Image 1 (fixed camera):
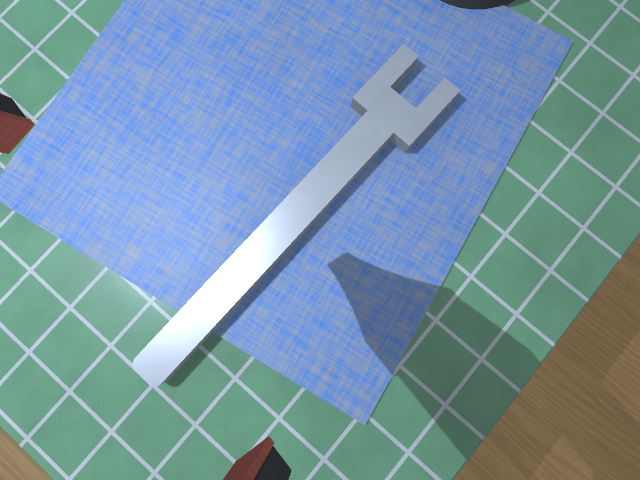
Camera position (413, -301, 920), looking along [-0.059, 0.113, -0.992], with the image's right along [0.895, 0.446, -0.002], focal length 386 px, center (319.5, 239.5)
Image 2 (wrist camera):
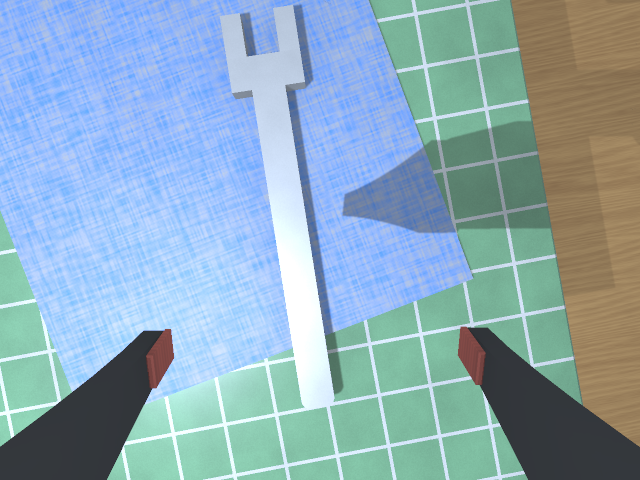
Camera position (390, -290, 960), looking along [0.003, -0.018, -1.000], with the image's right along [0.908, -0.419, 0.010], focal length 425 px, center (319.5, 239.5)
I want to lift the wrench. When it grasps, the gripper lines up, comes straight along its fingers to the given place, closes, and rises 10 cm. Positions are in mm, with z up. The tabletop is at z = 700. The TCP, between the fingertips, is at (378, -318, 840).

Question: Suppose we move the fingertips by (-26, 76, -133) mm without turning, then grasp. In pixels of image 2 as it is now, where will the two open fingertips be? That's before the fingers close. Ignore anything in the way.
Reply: (154, 187) and (290, 186)

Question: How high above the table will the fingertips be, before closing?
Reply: 7 mm

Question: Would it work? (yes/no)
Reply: no

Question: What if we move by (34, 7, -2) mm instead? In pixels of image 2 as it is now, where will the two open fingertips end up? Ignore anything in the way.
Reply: (272, 268) and (552, 266)

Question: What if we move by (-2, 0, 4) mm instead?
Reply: (160, 350) and (455, 347)
